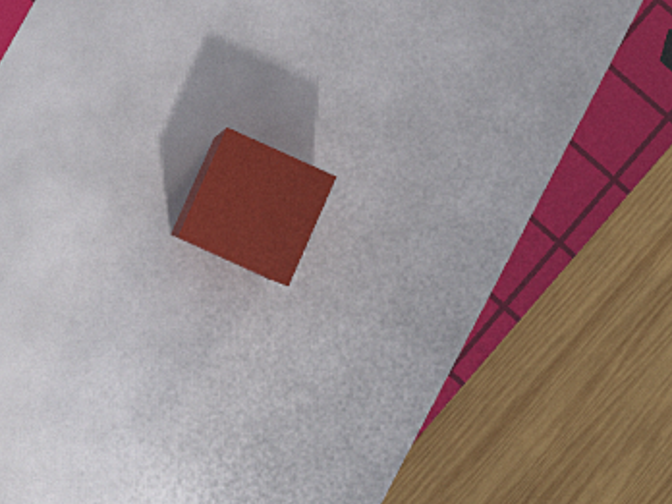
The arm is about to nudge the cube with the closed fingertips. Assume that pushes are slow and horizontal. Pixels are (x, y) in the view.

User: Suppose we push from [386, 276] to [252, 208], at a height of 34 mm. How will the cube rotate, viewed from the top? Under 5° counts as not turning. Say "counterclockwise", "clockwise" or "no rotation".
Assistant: no rotation
